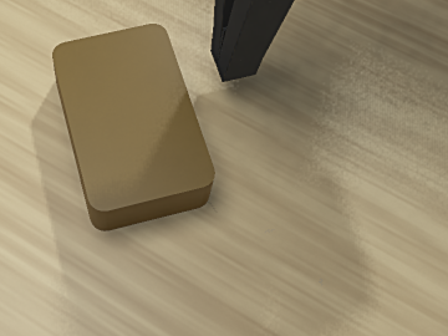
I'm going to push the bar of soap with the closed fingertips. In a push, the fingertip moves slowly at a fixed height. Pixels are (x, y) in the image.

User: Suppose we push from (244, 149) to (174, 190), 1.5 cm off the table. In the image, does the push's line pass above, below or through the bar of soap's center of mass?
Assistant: Below it

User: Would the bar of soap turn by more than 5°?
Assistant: Yes.
